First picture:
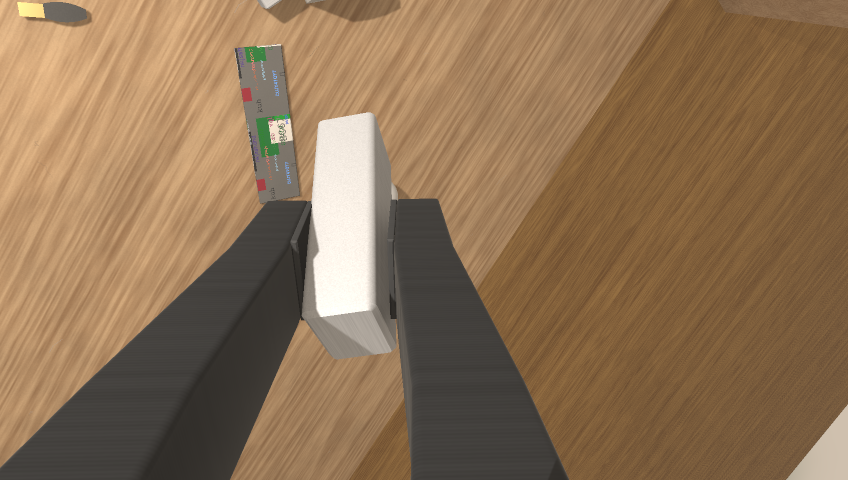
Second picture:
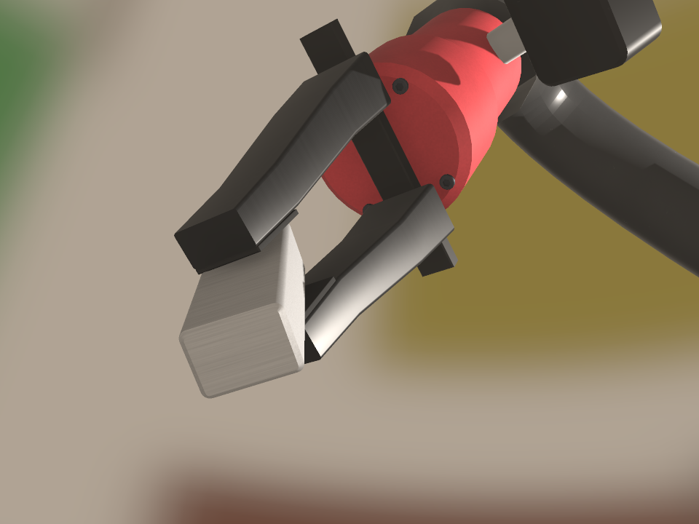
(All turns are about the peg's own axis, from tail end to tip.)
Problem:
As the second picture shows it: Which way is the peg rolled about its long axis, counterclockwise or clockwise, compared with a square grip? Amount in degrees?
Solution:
10° clockwise
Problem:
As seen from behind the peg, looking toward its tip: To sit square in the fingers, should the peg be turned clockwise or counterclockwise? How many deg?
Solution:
10° clockwise
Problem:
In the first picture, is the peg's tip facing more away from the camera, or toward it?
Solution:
away
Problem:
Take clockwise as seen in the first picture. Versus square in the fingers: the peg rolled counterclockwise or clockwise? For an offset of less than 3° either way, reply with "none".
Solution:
counterclockwise
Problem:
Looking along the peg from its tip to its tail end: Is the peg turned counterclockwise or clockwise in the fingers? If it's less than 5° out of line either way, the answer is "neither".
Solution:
clockwise
